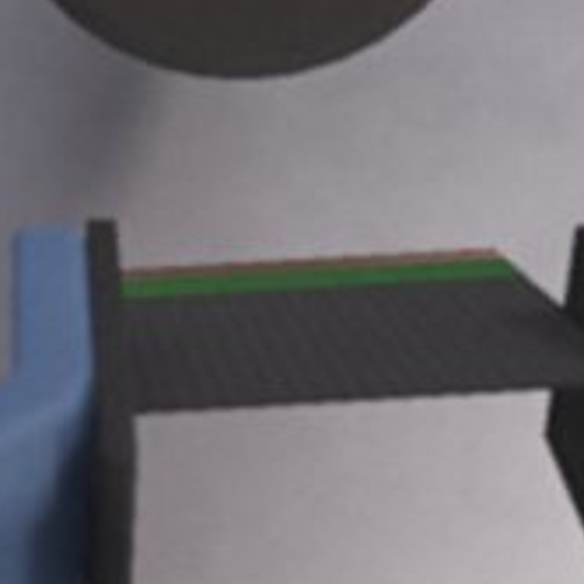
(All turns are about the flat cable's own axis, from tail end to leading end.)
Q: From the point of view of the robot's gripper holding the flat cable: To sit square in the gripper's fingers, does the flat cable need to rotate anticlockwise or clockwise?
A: Clockwise

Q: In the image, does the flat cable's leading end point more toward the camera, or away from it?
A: Away
